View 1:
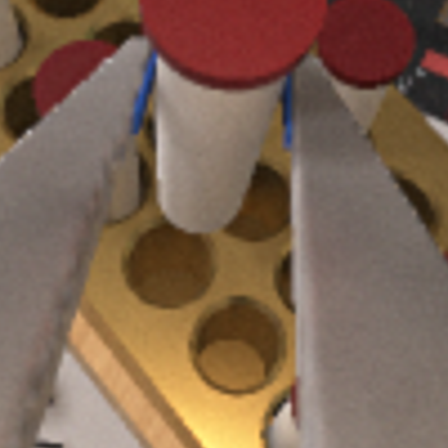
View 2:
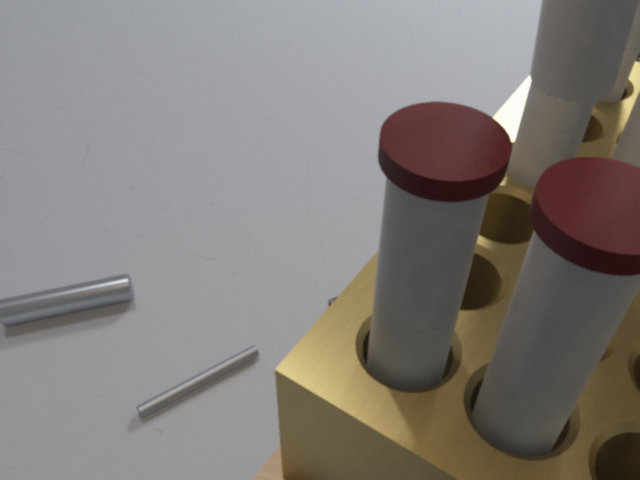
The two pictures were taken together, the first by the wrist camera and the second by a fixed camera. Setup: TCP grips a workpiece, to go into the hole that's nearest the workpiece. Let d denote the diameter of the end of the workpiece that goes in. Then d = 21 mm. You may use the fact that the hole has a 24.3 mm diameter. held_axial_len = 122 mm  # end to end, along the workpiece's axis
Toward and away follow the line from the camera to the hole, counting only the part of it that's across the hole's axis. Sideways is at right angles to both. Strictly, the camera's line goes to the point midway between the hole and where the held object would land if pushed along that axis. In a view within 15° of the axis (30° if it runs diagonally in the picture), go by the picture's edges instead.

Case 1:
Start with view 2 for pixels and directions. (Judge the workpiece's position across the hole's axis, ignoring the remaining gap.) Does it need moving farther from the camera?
Yes.
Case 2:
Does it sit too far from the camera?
No.
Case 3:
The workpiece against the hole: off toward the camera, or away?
toward the camera
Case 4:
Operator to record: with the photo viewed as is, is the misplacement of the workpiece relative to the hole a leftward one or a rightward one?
Rightward
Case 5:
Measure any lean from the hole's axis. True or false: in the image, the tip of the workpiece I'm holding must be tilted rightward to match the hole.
False
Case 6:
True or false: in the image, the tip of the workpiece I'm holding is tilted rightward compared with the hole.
True
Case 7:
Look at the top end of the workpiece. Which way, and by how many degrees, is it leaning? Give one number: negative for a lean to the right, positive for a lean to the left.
+5°
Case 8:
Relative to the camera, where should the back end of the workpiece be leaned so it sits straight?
Away from the camera
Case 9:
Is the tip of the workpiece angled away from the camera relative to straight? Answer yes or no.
yes
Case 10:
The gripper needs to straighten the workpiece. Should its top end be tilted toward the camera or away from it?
away
